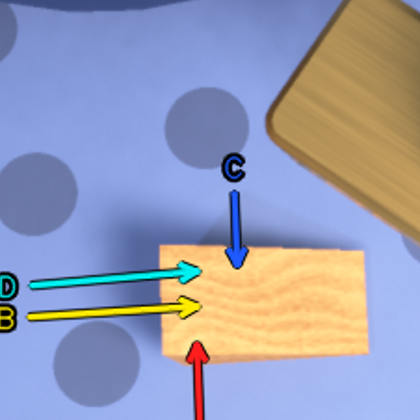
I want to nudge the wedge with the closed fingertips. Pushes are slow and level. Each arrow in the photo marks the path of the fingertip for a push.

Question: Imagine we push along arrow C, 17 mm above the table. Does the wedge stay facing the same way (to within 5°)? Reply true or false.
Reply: true
